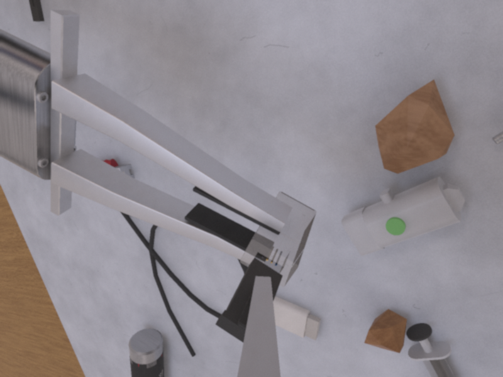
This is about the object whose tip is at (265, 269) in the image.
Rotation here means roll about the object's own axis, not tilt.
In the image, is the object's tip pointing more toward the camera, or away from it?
Away
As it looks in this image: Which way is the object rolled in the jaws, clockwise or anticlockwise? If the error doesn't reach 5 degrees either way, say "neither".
Clockwise
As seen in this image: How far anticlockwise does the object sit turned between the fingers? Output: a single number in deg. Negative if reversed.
-26
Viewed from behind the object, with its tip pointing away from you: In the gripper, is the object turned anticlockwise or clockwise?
Clockwise
